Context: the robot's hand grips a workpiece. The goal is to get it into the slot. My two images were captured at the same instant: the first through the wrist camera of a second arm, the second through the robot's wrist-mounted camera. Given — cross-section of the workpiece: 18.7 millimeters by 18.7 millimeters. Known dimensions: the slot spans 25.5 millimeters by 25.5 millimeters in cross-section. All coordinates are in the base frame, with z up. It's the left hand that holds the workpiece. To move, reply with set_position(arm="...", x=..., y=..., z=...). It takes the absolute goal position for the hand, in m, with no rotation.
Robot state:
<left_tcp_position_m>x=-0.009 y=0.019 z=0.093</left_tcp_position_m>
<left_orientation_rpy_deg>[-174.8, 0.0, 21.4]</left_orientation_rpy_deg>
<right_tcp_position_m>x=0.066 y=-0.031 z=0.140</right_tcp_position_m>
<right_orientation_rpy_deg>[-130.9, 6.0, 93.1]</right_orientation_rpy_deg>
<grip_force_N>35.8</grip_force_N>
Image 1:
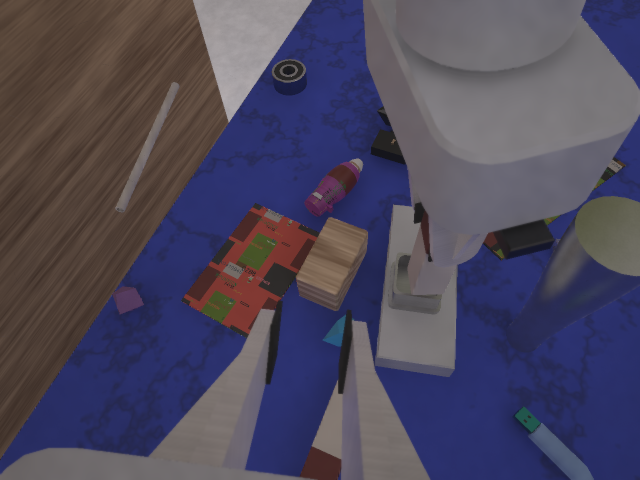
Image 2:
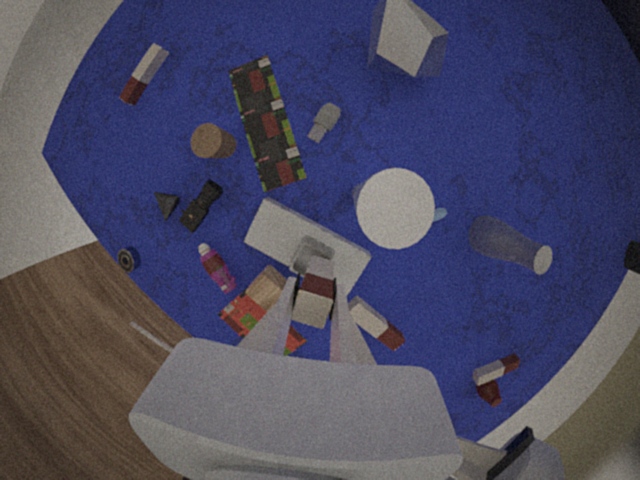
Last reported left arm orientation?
[-174.8, 0.0, 21.4]

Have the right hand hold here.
set_position(arm="right", x=0.066, y=-0.031, z=0.140)
